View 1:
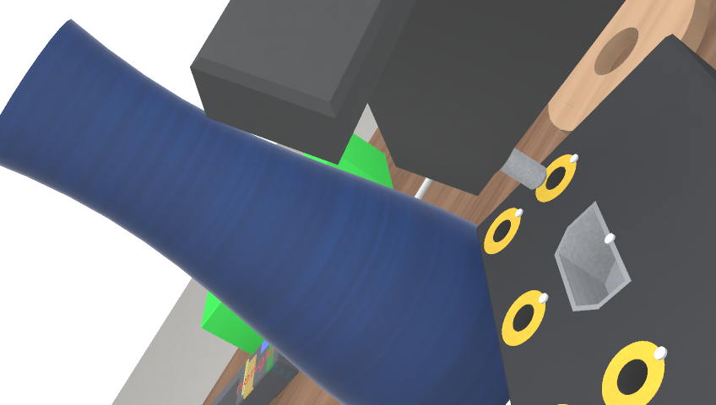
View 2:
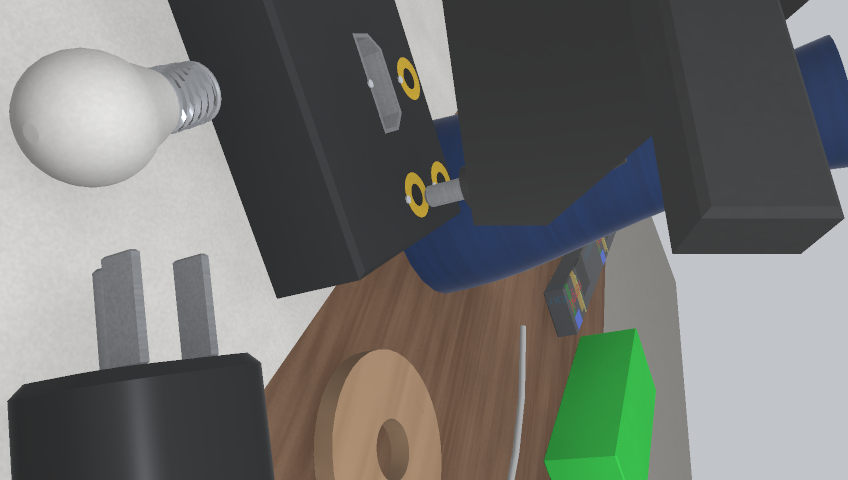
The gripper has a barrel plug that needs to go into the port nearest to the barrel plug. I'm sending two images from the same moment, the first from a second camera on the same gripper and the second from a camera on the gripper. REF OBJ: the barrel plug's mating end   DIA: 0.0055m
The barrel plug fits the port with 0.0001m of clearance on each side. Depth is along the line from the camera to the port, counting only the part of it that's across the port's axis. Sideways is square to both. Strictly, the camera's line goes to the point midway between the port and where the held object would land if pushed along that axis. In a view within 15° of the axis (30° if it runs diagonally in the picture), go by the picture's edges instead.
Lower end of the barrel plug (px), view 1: [540, 180]
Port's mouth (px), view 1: [555, 178]
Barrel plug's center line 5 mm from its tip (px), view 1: [522, 168]
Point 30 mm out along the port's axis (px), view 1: [444, 99]
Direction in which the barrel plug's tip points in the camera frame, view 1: [0.84, 0.48, 0.26]
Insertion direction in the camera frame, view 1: [0.80, 0.51, 0.31]
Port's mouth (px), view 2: [417, 194]
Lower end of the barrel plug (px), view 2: [427, 197]
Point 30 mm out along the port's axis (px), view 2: [528, 163]
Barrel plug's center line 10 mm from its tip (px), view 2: [463, 188]
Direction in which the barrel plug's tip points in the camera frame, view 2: [-0.90, 0.20, 0.39]
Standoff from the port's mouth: 1.3 mm
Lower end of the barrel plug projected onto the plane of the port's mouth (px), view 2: [423, 198]
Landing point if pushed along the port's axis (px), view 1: [545, 183]
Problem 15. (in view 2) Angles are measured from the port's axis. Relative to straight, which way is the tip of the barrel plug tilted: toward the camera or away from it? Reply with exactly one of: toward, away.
toward
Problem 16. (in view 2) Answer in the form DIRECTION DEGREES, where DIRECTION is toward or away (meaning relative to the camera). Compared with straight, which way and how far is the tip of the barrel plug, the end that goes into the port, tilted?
toward 4
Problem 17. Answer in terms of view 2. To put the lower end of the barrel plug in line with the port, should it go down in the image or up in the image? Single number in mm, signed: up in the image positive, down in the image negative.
1.3
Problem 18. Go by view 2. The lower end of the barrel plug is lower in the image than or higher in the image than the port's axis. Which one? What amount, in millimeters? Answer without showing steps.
1.3 mm lower
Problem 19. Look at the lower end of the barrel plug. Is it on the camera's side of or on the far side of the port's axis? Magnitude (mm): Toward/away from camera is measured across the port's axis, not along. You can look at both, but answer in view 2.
2.8 mm to the far side
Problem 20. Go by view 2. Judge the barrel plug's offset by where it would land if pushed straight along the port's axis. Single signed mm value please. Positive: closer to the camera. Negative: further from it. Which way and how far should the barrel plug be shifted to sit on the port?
2.8
